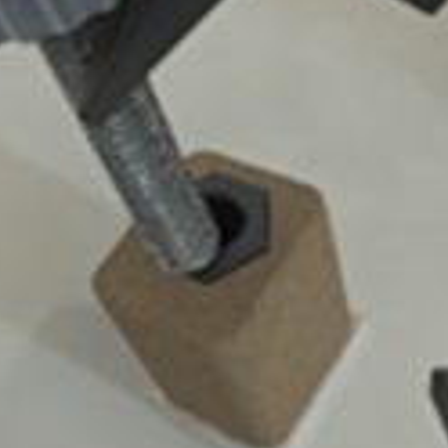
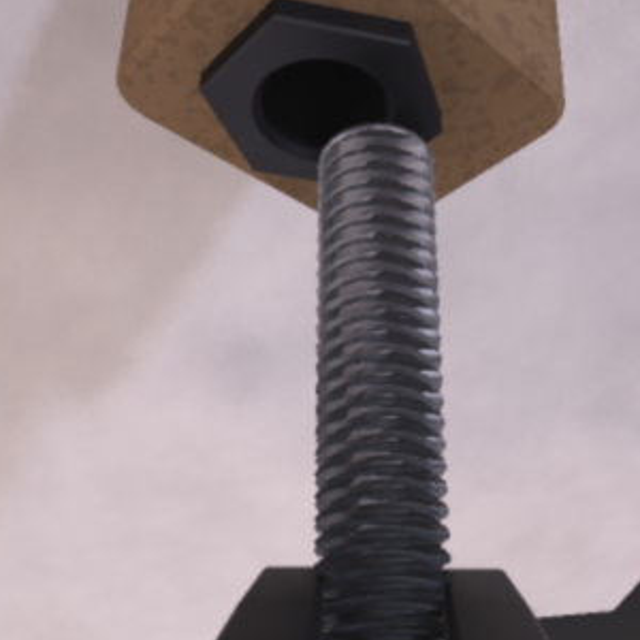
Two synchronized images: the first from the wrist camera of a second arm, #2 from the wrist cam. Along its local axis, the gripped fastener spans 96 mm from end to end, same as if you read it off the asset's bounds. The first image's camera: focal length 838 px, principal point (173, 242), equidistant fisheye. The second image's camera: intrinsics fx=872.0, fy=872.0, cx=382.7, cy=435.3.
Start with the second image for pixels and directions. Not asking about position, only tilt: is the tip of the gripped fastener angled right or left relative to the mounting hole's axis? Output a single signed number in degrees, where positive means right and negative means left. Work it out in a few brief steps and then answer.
Tip at (376, 160)
50 mm back along its center line: (381, 508)
If it were straight, that would be at (369, 508)
The difference has a component of 11.7 px right
At about 8.65 px/mm, that's 11.7 / 8.65 = 1.4 mm
Its back end leans asin(1.4 / 50) = 2° that way, so its tip points left
So: -2
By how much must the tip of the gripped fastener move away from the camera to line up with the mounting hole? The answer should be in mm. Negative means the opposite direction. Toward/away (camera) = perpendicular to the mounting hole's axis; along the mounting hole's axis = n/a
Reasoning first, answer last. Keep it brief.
The second image: tip at (376, 160), mounting hole at (323, 114)
The first image: tip at (185, 246), mounting hole at (209, 221)
Let g be the gap along the axis, d the offset away from the second image's camera, and s the offset to the right in the second image
s ≈ 7.2 mm
In the second image it looks 5.4 mm out along the axis: 0.74 g + 0.67 d - 0.03 s = 5.4
In the first image it looks -7.4 mm across the axis (right is positive): -0.98 d - 0.21 s = -7.4
Solving: g = 2.1 mm, d = 6.0 mm
So: -6.0
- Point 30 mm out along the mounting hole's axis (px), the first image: (173, 137)
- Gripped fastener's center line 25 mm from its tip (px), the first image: (153, 180)
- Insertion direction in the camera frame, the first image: [0.28, 0.57, 0.77]
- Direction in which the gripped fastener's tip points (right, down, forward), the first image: [0.28, 0.55, 0.79]
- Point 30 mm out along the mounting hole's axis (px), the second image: (314, 313)
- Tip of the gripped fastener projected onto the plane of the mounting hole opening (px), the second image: (376, 148)
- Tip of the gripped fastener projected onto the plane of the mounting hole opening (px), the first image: (187, 251)
